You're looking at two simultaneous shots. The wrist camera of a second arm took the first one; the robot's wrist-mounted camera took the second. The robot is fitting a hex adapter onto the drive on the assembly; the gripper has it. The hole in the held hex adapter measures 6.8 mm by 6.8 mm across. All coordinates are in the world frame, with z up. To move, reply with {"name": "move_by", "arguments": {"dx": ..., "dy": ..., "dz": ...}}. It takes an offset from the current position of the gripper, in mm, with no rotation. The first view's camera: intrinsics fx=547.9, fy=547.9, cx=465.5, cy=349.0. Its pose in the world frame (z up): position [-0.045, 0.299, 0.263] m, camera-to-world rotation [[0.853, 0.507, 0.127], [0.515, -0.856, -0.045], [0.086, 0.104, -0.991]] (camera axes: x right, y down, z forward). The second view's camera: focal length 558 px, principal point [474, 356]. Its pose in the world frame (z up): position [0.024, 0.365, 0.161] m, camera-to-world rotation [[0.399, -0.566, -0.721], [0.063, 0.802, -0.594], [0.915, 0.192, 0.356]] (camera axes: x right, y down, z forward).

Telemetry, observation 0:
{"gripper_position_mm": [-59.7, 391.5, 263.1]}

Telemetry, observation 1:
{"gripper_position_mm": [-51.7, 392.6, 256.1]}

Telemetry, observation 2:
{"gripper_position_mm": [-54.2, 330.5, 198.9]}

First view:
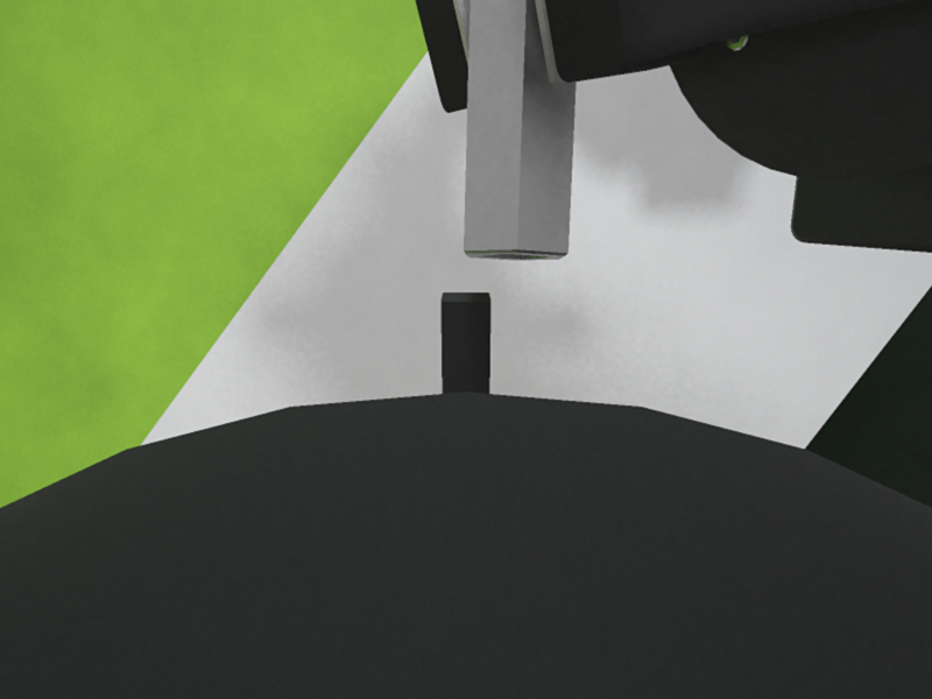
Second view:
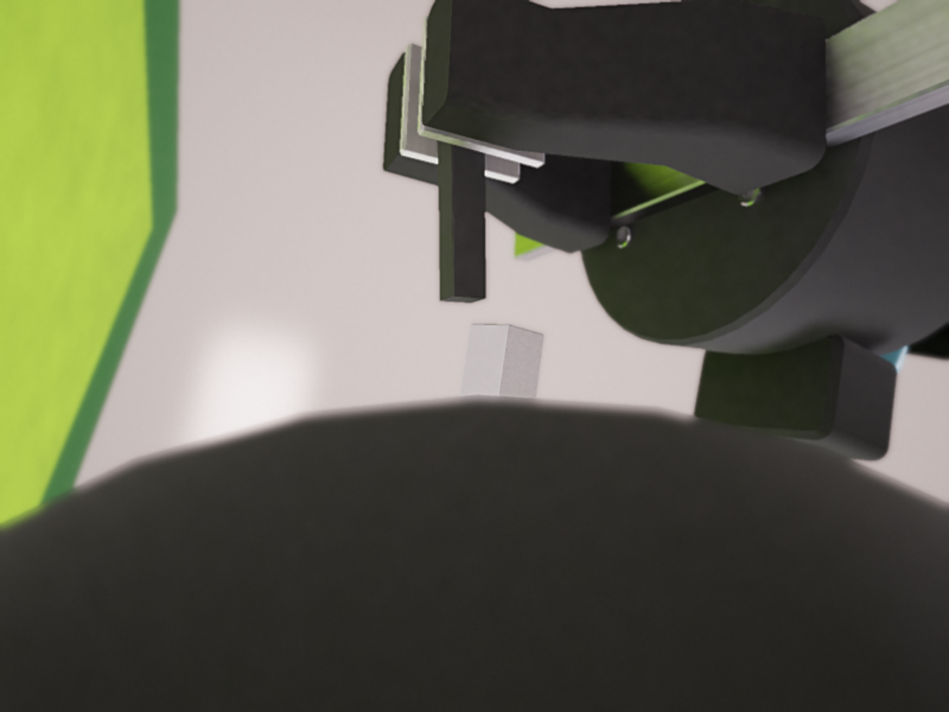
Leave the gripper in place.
{"name": "move_by", "arguments": {"dx": 0.0, "dy": 0.0, "dz": 0.0}}
